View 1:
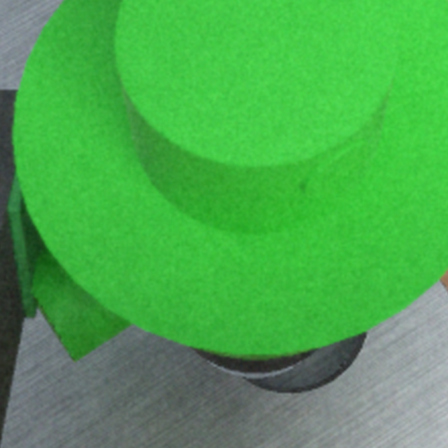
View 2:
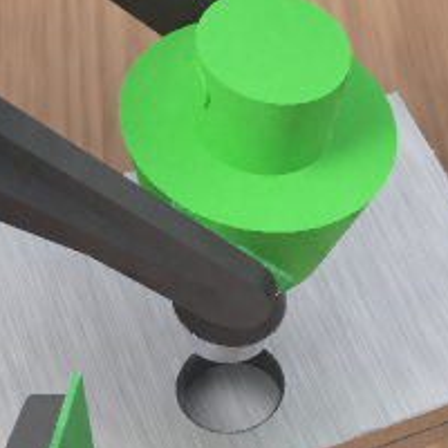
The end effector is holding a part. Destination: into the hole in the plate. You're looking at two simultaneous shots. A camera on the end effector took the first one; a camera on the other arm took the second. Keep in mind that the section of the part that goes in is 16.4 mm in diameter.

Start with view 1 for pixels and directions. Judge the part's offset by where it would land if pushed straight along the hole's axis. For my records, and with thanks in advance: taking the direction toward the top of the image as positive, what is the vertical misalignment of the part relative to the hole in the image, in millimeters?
-1.0 mm
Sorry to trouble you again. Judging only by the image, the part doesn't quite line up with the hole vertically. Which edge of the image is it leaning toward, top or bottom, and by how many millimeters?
Bottom, 1.0 mm
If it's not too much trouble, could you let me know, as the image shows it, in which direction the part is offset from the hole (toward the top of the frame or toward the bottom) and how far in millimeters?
Toward the bottom of the frame, 1.0 mm
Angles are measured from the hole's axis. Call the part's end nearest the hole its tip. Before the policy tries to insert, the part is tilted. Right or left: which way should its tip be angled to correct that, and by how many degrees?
Left, 2 degrees
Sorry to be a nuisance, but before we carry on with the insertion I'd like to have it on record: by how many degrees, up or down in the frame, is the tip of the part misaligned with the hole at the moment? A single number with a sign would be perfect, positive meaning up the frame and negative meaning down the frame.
-10°
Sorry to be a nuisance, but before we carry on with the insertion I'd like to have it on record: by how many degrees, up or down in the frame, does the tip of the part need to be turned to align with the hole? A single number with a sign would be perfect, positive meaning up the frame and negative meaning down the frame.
+10°
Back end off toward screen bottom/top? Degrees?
Toward screen top, 10°
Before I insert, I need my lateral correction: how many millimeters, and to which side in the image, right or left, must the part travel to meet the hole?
4.5 mm, right
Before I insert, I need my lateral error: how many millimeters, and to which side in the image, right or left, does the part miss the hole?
4.5 mm, left
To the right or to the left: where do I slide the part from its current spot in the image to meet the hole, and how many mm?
To the right, 4.5 mm
